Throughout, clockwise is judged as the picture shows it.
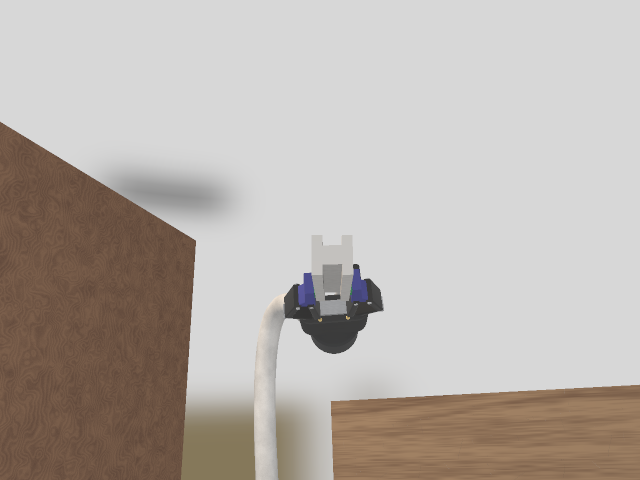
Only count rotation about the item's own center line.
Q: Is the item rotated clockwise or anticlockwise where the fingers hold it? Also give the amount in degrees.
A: clockwise, 4 deg
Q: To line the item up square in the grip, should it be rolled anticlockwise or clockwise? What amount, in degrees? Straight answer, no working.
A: anticlockwise, 4 deg
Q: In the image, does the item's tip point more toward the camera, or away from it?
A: toward
